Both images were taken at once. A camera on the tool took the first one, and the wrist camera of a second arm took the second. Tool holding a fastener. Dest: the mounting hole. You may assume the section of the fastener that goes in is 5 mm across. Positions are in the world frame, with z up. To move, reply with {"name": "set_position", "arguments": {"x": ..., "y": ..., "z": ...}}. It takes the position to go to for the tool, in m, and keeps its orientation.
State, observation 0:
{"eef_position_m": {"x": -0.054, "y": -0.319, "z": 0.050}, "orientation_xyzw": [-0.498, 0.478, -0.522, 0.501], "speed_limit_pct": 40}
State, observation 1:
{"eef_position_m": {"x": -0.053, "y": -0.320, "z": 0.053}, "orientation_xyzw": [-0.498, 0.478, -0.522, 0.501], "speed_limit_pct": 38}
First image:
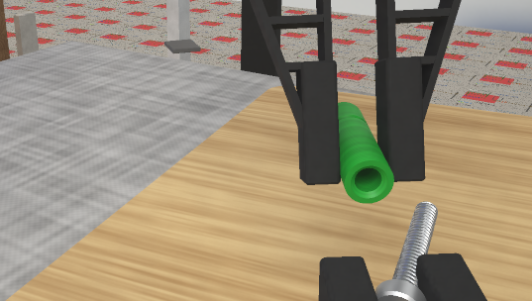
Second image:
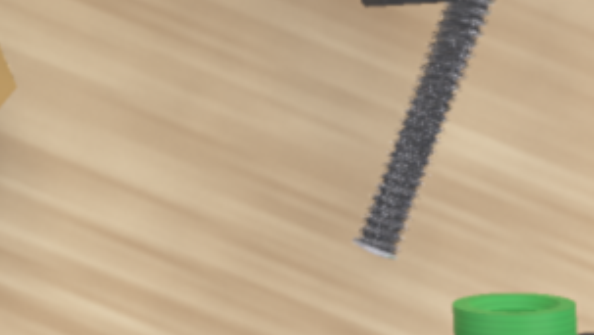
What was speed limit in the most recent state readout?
38%

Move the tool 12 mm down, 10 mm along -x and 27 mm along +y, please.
{"name": "set_position", "arguments": {"x": -0.063, "y": -0.293, "z": 0.041}}

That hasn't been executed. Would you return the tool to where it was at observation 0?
{"name": "set_position", "arguments": {"x": -0.054, "y": -0.319, "z": 0.050}}
